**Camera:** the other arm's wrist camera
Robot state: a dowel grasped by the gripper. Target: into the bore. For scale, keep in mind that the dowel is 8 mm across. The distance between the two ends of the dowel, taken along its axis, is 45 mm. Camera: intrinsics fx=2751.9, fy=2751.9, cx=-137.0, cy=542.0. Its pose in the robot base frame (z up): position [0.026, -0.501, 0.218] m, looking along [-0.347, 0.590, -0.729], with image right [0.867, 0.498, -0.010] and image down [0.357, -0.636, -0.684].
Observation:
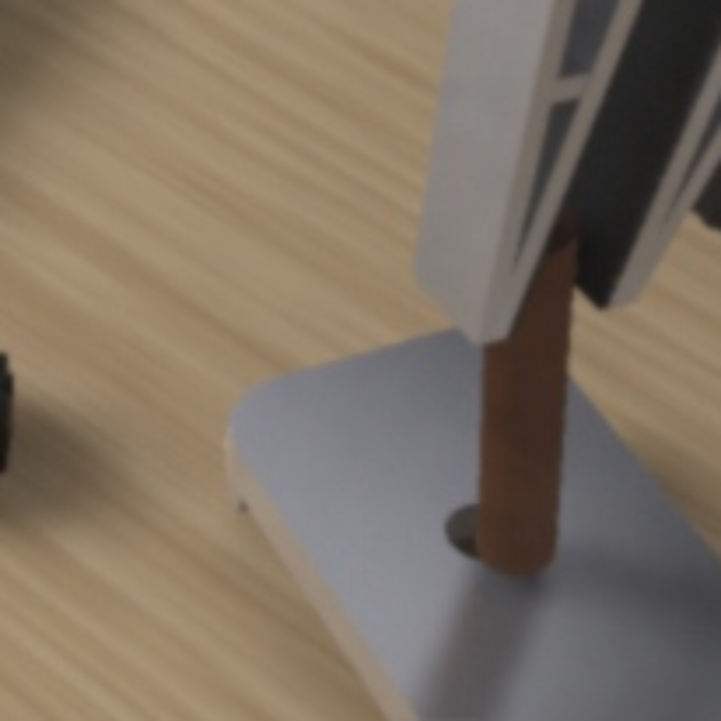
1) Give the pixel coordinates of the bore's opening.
[485, 532]
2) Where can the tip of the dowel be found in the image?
[516, 546]
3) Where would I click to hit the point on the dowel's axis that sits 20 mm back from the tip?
[523, 412]
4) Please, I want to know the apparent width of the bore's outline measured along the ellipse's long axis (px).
83
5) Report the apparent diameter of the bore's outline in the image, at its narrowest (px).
58
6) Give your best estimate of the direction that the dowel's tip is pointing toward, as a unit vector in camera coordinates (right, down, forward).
[0.15, 0.65, 0.75]
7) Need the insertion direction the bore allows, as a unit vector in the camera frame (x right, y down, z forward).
[0.01, 0.68, 0.73]
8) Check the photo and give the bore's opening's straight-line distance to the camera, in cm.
29.2 cm
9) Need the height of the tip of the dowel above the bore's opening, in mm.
2.5
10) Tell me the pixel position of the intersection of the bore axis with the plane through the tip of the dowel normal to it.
[489, 515]
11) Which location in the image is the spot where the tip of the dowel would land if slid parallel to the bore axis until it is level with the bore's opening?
[512, 562]
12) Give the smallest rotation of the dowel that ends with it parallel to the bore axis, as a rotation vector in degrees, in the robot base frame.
[-6, 6, 0]
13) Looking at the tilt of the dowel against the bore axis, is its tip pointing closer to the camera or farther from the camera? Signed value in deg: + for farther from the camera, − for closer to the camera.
4.7
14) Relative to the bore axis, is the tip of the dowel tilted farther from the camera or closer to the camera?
Farther
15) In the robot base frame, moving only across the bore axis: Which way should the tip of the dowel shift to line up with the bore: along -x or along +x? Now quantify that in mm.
3.9 mm -x
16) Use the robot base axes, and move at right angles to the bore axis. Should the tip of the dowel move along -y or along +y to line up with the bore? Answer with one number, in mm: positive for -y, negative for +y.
-2.7
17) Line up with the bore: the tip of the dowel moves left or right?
Left
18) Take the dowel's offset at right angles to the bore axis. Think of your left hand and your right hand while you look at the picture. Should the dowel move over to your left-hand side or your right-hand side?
It should move over to the left-hand side.
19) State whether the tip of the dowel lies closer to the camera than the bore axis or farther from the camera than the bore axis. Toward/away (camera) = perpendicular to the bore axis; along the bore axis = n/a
Closer
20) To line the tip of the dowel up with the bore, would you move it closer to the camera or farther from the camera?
Farther
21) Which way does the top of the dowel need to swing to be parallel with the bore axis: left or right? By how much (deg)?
6.7° right
